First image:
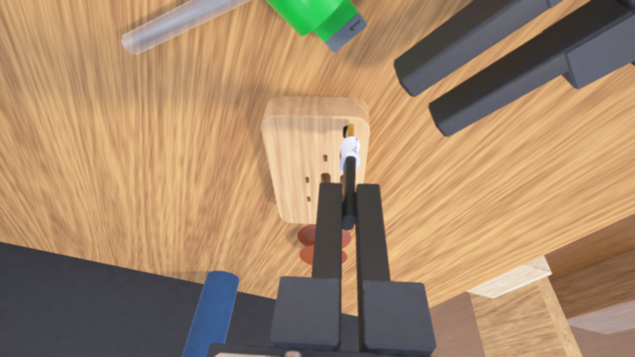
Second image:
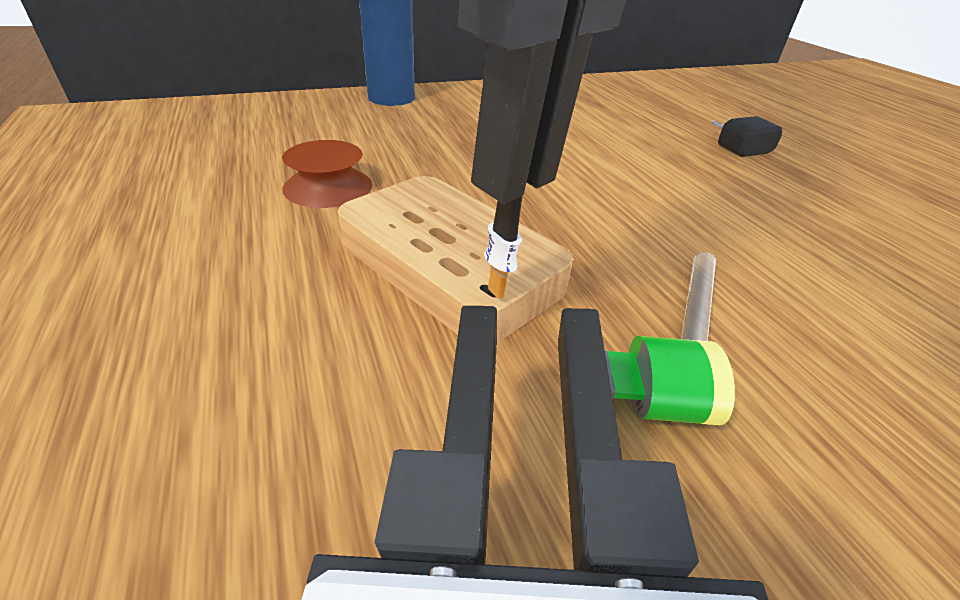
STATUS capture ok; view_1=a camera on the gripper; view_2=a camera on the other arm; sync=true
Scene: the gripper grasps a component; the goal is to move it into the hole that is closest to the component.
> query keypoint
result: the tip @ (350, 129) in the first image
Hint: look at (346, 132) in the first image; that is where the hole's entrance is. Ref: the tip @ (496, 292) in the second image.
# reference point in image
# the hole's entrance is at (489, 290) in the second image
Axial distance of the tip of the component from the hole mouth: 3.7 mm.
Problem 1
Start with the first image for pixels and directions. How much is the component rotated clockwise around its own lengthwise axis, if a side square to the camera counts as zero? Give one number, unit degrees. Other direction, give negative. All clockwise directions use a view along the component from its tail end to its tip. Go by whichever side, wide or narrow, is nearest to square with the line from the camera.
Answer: +12
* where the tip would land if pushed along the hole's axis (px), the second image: (495, 298)
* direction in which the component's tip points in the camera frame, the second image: [-0.09, 0.75, 0.66]
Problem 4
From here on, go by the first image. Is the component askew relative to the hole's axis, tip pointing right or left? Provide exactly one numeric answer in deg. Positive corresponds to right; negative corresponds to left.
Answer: +1
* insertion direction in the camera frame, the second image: [-0.05, 0.76, 0.65]
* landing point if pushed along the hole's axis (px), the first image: (350, 125)
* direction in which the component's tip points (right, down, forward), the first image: [0.08, -0.73, 0.68]
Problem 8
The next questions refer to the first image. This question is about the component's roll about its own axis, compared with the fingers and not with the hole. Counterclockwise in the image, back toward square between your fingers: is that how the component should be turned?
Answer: Yes
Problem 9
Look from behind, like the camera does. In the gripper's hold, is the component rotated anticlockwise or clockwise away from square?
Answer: It's rotated clockwise by 10 degrees.
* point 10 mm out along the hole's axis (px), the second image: (491, 272)
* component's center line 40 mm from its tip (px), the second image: (507, 211)
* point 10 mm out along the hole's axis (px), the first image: (346, 143)
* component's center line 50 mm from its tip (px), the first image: (349, 191)
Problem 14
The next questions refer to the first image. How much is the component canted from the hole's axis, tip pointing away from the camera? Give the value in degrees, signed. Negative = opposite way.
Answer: +2
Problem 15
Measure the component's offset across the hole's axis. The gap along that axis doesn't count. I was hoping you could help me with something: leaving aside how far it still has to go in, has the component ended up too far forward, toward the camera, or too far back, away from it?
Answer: forward
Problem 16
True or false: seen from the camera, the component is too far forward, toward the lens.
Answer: True
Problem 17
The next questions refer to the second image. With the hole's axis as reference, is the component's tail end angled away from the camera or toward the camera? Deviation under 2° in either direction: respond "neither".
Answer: neither
